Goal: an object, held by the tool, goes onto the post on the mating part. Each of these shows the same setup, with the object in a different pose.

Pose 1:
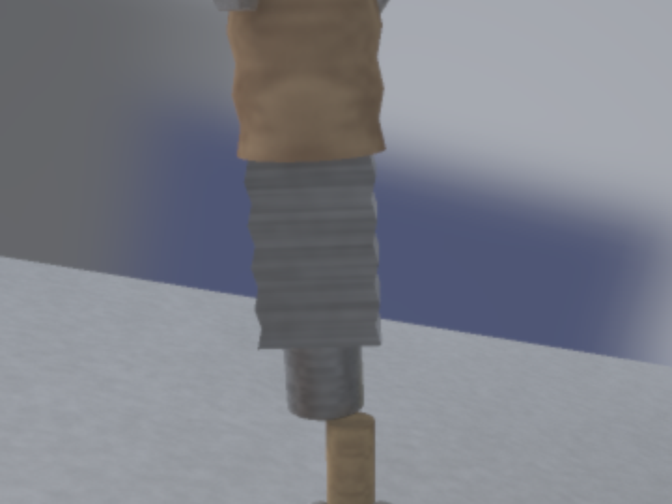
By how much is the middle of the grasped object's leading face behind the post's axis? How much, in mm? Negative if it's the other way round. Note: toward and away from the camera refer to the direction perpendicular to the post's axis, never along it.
5
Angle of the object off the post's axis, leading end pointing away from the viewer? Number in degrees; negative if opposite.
2
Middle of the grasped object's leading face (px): (325, 406)

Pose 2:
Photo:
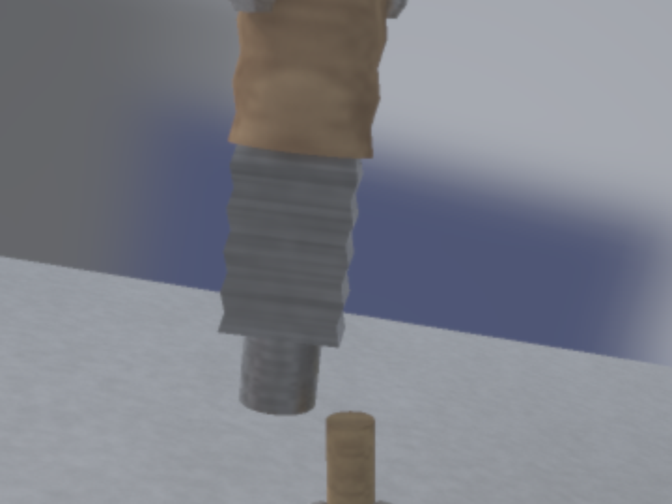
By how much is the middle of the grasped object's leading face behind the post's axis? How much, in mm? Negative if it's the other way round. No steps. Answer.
6
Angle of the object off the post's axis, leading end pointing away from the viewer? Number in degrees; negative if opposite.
-1
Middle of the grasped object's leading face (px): (276, 403)

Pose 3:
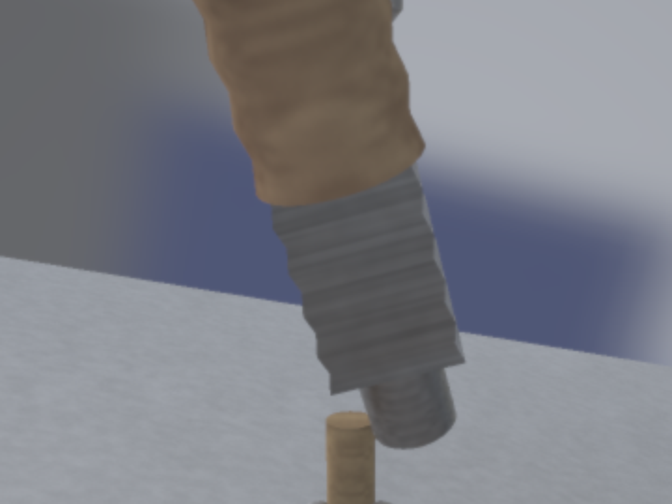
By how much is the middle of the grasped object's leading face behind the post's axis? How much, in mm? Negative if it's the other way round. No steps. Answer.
-9
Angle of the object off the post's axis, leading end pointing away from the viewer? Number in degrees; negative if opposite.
14
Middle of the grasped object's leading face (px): (415, 424)

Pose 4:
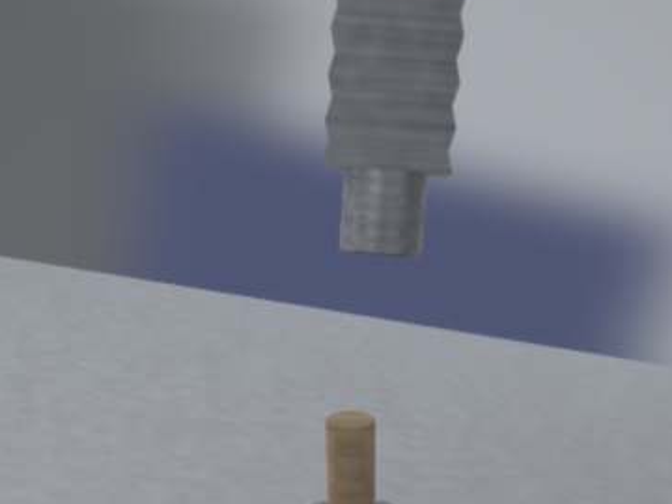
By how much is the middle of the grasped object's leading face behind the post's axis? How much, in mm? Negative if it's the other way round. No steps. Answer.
4
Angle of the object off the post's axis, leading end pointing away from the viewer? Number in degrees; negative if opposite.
-8
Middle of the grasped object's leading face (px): (379, 253)

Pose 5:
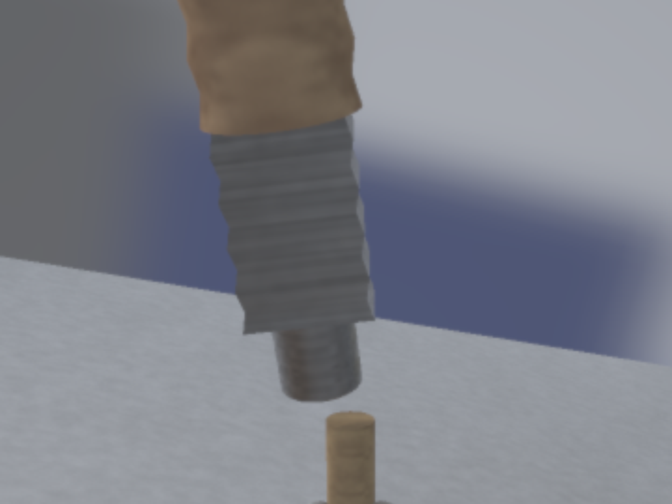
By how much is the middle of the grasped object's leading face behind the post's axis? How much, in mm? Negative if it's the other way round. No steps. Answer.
-2
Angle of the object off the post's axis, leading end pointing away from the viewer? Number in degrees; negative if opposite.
8
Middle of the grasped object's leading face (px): (322, 384)

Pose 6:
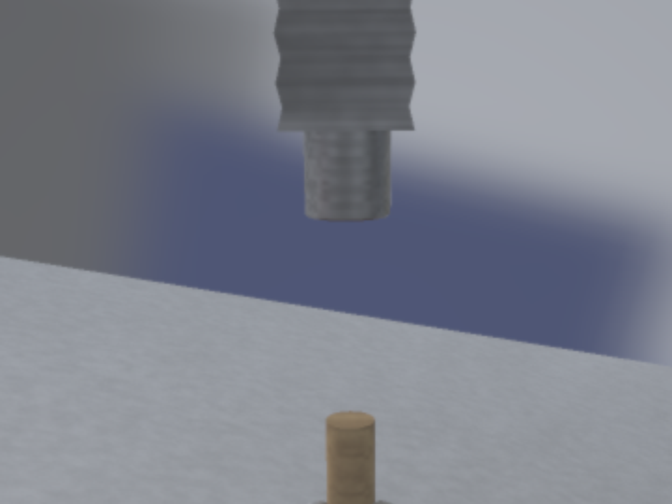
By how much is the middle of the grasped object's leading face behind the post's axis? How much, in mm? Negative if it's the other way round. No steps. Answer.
0
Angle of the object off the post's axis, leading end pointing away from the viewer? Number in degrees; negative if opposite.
0
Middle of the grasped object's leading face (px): (347, 215)

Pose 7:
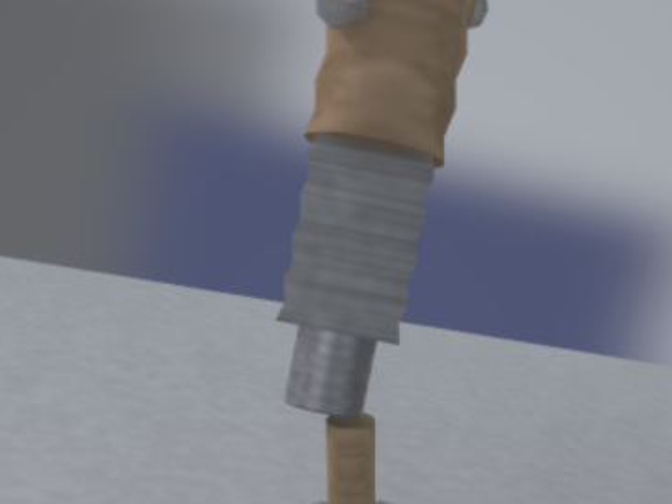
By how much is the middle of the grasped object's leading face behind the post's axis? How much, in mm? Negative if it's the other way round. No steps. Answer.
-1
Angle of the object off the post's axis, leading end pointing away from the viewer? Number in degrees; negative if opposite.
-14
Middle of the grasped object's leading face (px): (322, 409)

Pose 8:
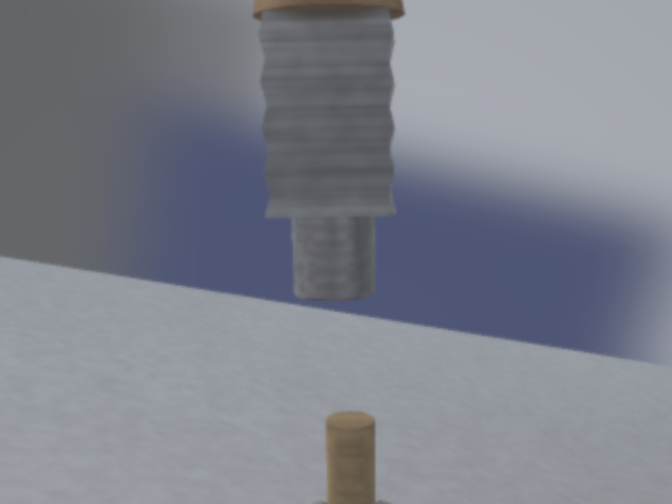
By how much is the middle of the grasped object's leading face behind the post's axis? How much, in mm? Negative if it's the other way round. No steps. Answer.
3
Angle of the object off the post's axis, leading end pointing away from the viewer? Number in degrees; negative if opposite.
-5
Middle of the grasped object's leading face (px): (334, 295)
